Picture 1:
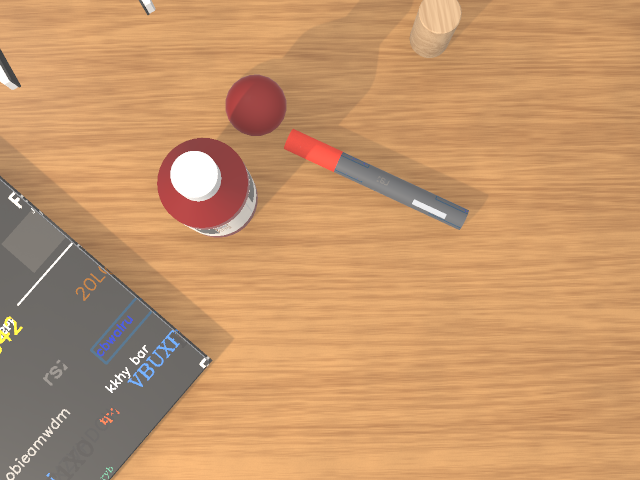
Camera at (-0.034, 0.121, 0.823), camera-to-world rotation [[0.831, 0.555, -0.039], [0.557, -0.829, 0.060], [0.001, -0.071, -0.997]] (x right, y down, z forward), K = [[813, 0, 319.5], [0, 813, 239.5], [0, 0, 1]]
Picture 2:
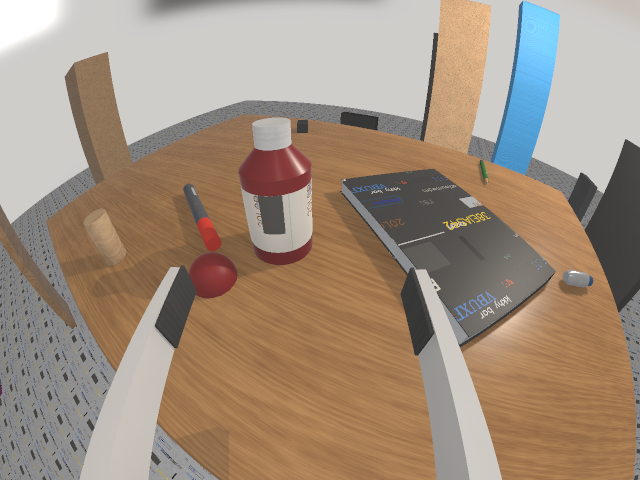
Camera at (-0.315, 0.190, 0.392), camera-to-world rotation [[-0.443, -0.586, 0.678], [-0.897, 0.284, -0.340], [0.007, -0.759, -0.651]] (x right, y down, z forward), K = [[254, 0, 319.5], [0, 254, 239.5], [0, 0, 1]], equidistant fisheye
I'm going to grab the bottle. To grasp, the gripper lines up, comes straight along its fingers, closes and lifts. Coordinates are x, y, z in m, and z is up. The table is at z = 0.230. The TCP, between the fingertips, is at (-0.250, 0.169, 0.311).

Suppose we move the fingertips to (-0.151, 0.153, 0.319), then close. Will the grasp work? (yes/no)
no
